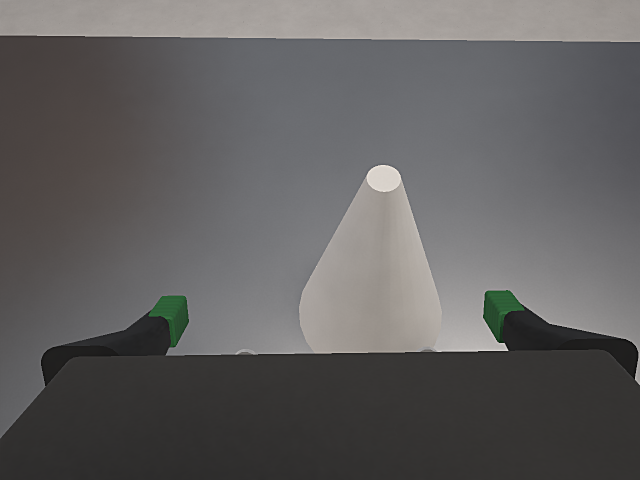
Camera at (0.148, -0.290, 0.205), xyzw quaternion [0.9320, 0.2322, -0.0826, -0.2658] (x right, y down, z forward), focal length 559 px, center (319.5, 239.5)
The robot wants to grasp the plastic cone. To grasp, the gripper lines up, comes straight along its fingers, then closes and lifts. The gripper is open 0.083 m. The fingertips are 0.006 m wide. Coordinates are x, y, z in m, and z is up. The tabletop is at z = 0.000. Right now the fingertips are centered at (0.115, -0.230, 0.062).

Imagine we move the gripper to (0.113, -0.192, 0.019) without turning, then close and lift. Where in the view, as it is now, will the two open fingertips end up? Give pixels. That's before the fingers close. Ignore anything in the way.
(267, 275) and (487, 272)

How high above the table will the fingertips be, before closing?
0.019 m

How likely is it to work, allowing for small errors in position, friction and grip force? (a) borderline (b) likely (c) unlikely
b

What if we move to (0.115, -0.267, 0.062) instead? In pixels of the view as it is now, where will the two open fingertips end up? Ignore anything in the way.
(101, 428) and (432, 425)

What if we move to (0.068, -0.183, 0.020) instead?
(184, 211) and (389, 207)
